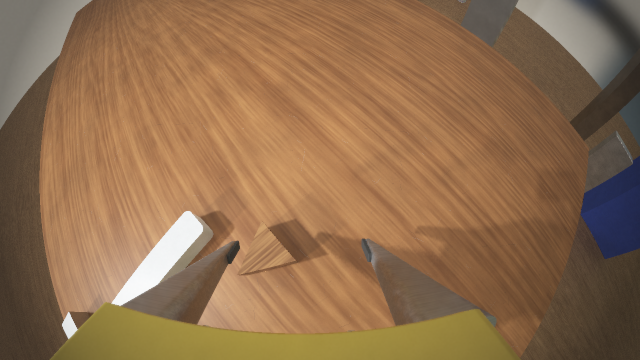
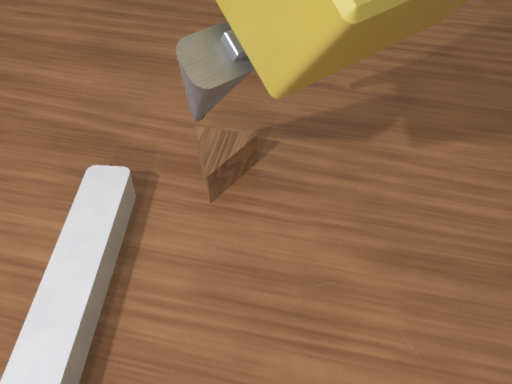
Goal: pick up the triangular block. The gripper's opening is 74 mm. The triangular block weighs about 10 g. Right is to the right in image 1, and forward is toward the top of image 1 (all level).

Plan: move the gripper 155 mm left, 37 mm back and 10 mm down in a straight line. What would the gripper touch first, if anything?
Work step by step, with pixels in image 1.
Path of the gripper's tip: (299, 244) to (111, 273)
Height above the table: 48 mm to 39 mm
Nothing is in the way.
Answer: Nothing
